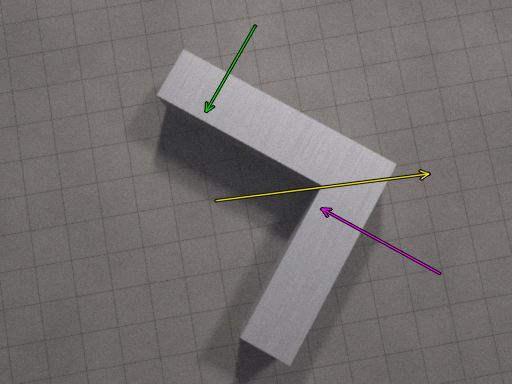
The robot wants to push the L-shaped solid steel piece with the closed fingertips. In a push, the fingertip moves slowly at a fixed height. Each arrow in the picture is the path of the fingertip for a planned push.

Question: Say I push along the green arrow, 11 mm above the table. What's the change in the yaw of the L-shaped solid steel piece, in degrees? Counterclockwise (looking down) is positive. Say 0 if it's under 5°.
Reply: 25
